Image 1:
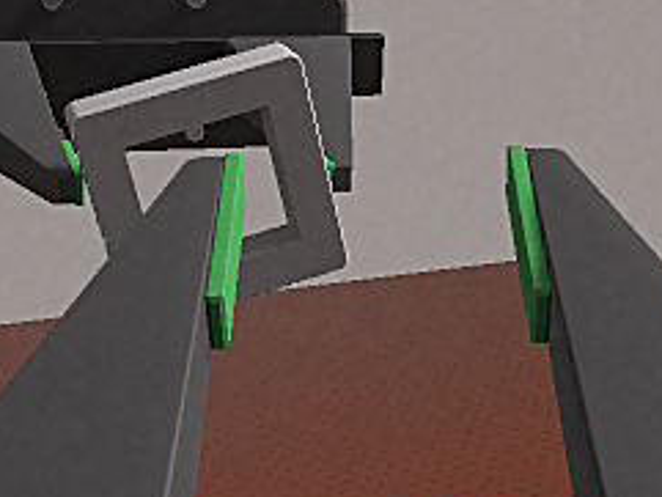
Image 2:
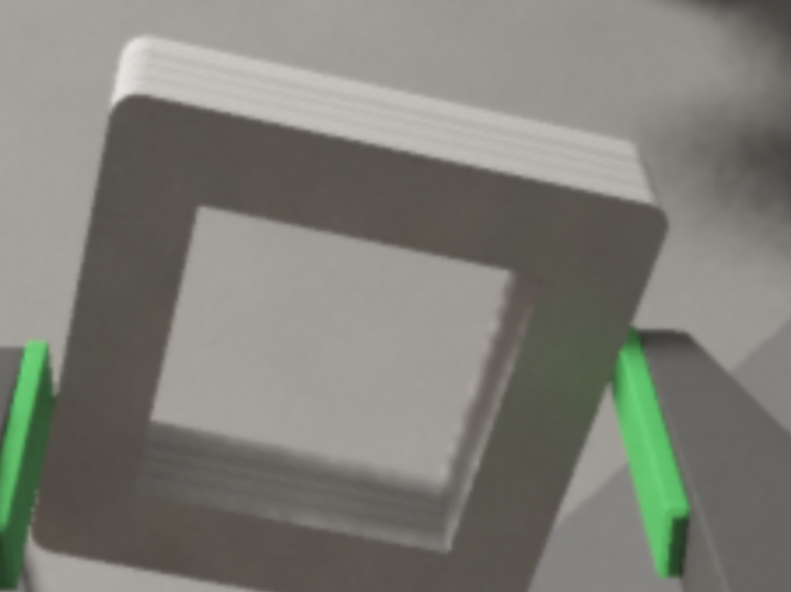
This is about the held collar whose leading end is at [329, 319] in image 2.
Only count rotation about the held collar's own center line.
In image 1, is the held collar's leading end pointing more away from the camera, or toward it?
toward
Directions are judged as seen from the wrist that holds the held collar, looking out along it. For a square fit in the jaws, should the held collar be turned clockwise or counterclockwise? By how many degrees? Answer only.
15° counterclockwise
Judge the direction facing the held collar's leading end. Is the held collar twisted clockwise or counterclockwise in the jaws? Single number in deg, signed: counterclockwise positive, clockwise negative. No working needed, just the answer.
15
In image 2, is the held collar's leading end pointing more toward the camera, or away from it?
away
